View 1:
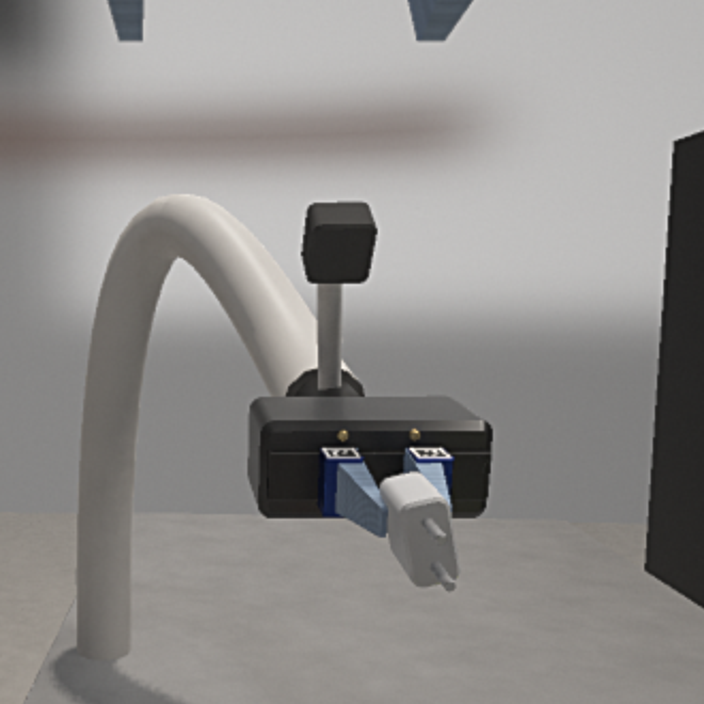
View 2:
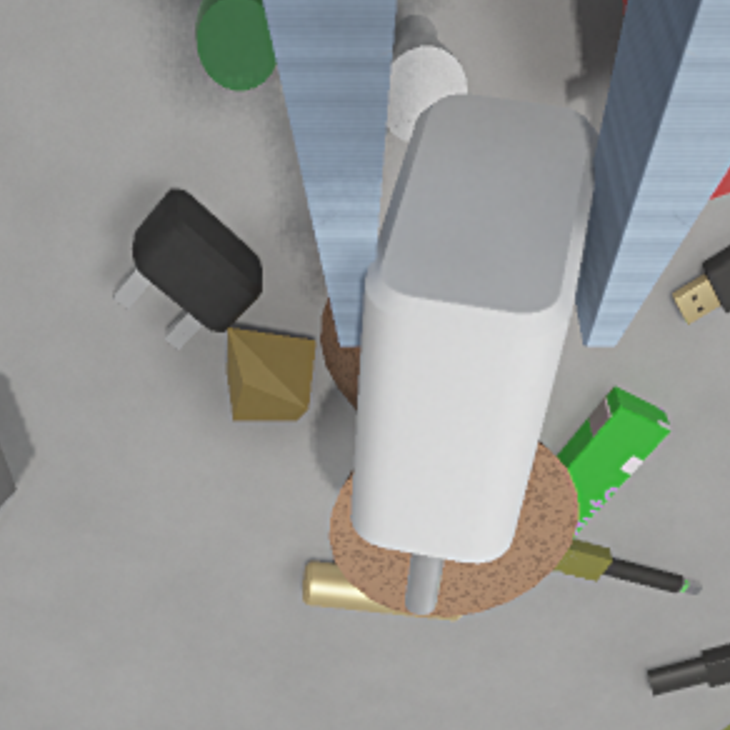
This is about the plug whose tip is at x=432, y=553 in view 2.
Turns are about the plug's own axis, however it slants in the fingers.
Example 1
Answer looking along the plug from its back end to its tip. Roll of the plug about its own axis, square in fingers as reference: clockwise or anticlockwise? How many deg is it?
13 degrees clockwise

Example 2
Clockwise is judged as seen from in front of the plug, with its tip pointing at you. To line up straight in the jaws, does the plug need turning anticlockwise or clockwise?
Clockwise

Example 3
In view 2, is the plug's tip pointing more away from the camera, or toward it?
Away

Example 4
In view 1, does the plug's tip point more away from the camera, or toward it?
Toward
